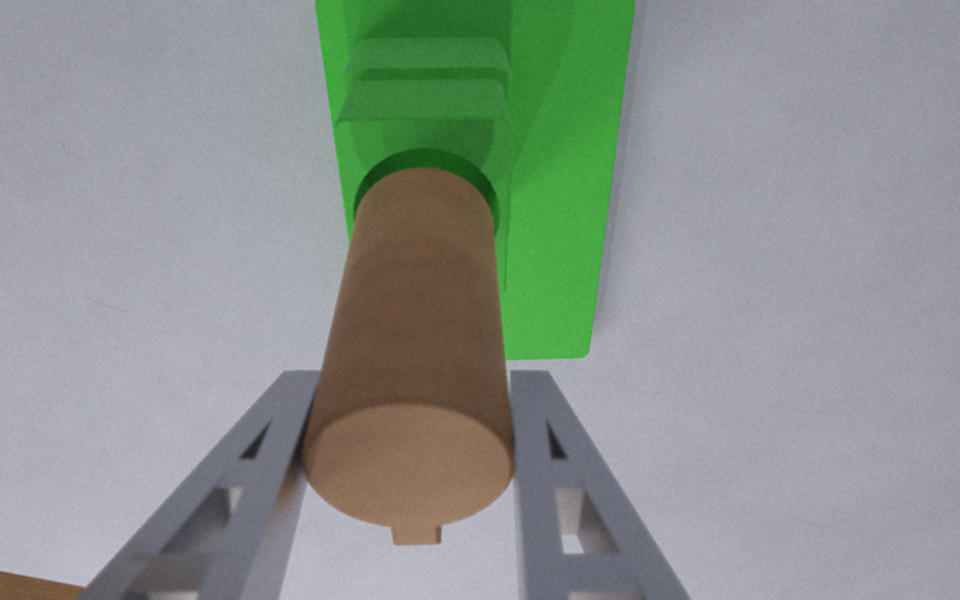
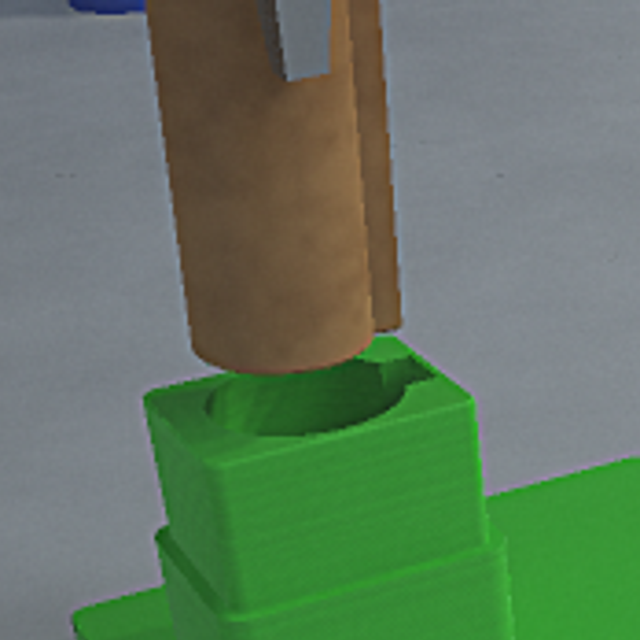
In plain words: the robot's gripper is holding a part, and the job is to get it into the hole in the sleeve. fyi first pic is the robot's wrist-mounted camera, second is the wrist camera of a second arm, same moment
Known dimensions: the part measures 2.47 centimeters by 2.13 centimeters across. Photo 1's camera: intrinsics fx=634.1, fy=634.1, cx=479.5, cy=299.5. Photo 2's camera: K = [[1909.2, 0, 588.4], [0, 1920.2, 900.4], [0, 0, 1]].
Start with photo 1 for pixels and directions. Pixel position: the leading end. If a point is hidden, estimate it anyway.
(425, 228)
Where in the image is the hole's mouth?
(427, 217)
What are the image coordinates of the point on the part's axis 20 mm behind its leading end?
(419, 310)
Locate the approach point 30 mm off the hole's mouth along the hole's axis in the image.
(420, 331)
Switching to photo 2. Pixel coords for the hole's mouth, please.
(305, 395)
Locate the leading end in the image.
(283, 344)
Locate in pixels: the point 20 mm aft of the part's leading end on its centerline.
(264, 167)
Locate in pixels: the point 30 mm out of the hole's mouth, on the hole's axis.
(266, 134)
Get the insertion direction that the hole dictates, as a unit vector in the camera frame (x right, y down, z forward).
[0.06, 0.80, 0.60]
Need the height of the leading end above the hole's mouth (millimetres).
6.7
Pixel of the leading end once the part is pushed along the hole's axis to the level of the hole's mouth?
(291, 398)
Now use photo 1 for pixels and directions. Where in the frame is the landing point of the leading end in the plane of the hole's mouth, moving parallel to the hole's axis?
(426, 207)
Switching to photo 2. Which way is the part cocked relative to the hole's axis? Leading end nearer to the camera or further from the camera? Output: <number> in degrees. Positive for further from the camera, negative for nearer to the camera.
-1
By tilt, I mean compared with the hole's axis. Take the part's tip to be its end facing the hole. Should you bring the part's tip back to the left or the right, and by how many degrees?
The right, 3°
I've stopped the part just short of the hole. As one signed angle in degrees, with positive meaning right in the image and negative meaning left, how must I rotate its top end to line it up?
-3°
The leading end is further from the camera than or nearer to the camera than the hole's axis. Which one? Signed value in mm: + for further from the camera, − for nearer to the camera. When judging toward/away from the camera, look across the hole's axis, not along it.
-0.6
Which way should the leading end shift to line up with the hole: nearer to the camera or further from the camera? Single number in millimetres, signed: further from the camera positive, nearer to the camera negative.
+0.6
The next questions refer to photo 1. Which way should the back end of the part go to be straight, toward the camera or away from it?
Toward the camera, by 3°.
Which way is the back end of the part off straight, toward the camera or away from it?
Away from the camera, by 3°.
